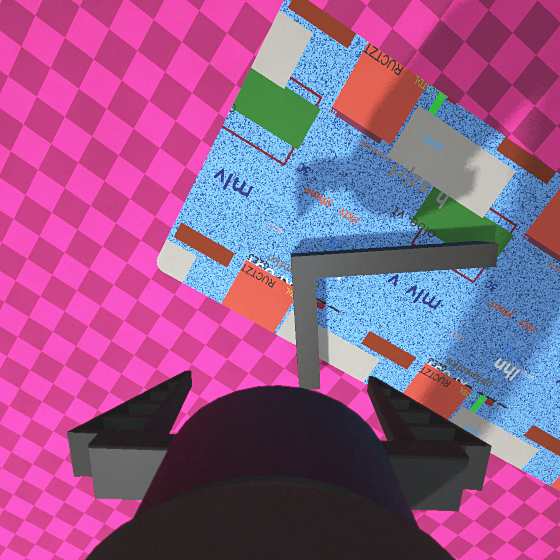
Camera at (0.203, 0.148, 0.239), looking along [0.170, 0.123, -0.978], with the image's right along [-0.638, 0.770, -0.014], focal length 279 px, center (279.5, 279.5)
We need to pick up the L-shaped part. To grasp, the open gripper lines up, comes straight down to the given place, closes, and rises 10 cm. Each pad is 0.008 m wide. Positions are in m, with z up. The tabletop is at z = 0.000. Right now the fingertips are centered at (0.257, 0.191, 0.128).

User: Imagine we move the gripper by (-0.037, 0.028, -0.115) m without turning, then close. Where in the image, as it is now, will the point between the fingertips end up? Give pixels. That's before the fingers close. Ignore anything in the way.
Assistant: (335, 292)

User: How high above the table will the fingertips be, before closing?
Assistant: 0.013 m

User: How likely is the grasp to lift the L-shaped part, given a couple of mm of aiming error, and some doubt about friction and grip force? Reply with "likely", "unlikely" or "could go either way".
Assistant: likely

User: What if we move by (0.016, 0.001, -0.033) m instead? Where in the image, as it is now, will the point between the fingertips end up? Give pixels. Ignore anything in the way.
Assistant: (264, 368)

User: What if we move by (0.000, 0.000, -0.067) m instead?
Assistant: (281, 325)

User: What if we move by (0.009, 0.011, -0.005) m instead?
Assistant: (285, 401)

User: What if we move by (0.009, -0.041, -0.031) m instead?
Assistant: (210, 315)

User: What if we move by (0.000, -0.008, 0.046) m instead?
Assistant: (253, 457)

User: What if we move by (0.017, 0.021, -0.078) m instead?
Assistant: (289, 353)

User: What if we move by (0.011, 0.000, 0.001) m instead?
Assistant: (263, 400)

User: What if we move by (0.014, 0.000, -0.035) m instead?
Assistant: (264, 363)
